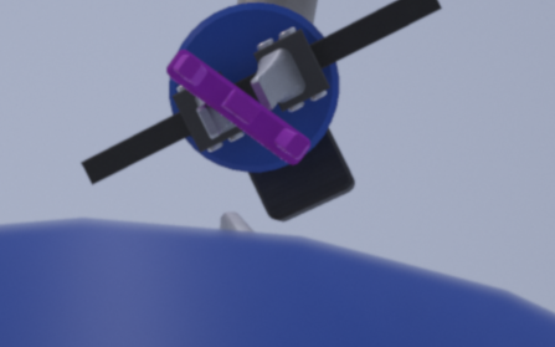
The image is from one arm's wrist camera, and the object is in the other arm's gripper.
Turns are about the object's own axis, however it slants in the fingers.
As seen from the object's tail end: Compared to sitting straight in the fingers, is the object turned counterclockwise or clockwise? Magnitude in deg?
Clockwise, 27°

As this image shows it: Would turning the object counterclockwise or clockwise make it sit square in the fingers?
Clockwise

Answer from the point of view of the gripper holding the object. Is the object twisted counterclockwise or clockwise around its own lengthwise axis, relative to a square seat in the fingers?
Clockwise

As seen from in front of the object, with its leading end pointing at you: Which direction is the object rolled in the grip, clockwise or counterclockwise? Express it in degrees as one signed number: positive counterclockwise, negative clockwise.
+27
